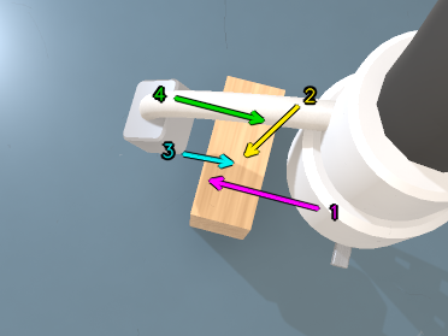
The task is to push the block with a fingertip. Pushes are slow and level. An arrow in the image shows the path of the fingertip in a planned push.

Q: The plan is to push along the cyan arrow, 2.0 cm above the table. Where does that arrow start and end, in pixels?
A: From (184, 154) to (230, 162)

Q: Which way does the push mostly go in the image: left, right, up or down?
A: right

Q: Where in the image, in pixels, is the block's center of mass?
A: (235, 161)

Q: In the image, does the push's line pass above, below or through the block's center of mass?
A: Through it

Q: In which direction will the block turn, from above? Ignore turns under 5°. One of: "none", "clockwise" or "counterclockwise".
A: none
